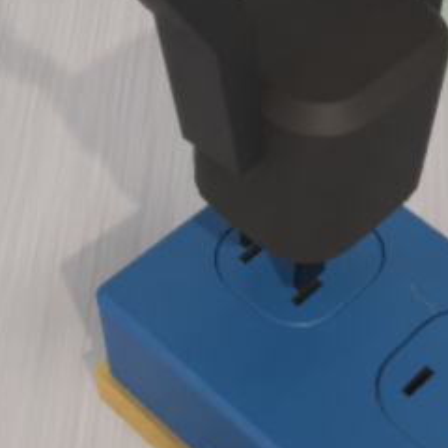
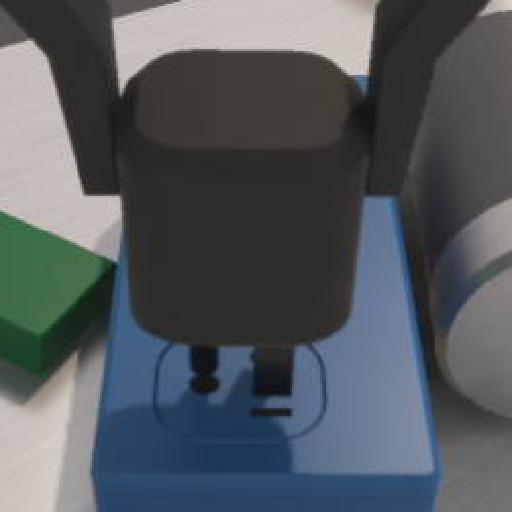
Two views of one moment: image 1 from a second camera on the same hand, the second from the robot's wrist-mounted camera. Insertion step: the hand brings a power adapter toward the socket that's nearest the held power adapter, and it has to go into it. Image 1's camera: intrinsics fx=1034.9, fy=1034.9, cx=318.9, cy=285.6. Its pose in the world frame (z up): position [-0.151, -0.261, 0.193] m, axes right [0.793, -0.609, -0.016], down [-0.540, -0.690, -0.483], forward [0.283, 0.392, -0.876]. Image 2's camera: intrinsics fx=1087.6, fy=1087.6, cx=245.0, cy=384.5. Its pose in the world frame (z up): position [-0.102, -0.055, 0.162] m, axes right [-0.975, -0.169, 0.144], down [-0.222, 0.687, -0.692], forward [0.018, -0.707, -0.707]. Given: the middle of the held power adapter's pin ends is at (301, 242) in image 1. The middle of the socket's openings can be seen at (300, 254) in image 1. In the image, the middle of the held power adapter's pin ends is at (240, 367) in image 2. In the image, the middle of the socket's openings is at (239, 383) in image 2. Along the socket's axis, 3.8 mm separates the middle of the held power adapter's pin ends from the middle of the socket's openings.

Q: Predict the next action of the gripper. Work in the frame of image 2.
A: It's lined up and straight, so slide it straight in.
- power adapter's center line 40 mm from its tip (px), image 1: (318, 75)
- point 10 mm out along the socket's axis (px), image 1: (303, 219)
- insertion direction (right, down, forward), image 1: [-0.07, 0.57, 0.82]
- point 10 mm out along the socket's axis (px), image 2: (240, 340)
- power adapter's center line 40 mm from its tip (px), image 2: (242, 160)
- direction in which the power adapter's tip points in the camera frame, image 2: [-0.01, 0.70, 0.71]
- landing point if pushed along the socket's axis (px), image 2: (239, 383)
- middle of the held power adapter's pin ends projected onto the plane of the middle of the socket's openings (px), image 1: (300, 254)
